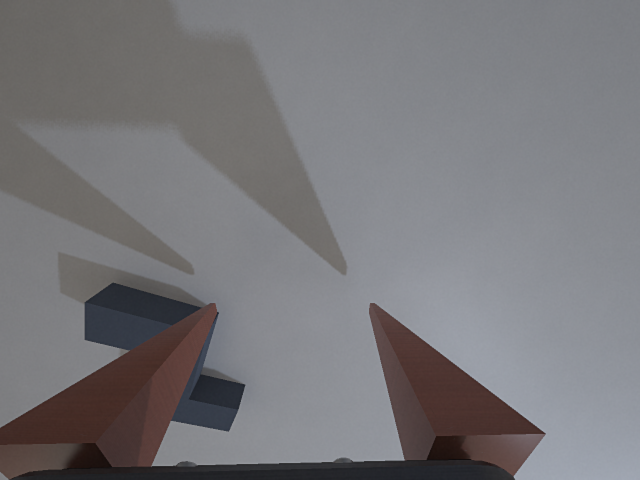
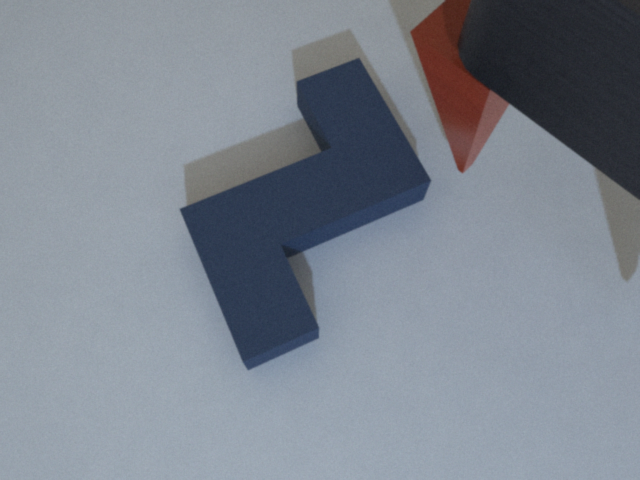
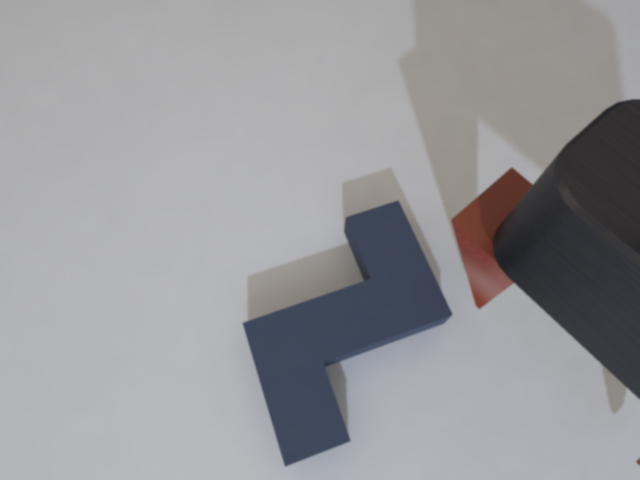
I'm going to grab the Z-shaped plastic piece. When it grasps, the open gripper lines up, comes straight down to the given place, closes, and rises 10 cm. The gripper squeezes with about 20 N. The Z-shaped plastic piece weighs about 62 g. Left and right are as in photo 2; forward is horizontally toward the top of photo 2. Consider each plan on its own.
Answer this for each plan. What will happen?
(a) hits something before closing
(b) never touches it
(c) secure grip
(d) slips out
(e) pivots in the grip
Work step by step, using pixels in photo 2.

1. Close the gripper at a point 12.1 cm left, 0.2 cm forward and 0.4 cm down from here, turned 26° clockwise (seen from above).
Open fingertips: [185, 144] and [251, 341]
Their height above the table: 0.9 cm
Way in: a finger hits the Z-shaped plastic piece at [257, 333].
Answer: a

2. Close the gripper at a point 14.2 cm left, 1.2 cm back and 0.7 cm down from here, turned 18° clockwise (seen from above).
Open fingertips: [116, 186] and [203, 378]
Their height above the table: 0.6 cm
Way in: clear.
Between the pads: nothing. They close 1.1 cm to the side of it.
Answer: b

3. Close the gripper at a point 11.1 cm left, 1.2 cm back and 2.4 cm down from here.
Open fingertips: [180, 222] and [326, 363]
Their height above the table: -1.1 cm
Way in: a finger hits the table at [325, 367].
Answer: a

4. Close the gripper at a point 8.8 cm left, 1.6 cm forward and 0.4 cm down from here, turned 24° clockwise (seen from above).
Open fingertips: [271, 114] and [354, 299]
Their height above the table: 0.9 cm
Way in: clear.
The fingers overlap it by 0.8 cm from their tips.
Width at the pads: 2.7 cm
Once gripped, the pads press on it head-on.
Weight: about 62 g
Center of mass: [307, 204], 0.2 cm horizontally from the middle of where it's gripped
The pads can hold that.
Answer: c

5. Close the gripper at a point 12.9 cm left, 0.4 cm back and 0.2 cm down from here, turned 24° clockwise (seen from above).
Open fingertips: [159, 155] and [228, 356]
Their height above the table: 1.1 cm
Way in: a finger hits the Z-shaped plastic piece at [237, 349].
Answer: a
